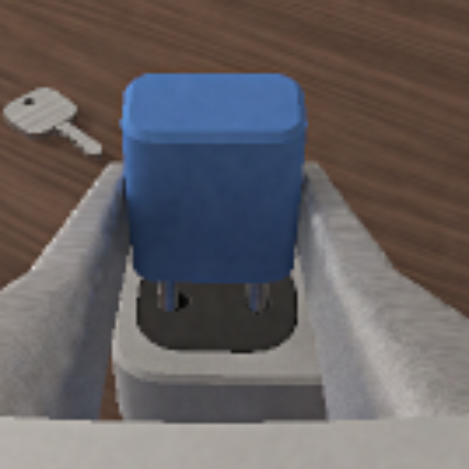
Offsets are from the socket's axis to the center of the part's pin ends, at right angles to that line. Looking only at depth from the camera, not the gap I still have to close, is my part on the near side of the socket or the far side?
It's on the near side.
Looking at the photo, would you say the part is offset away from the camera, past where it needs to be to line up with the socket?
No
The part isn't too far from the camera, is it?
No, it isn't.
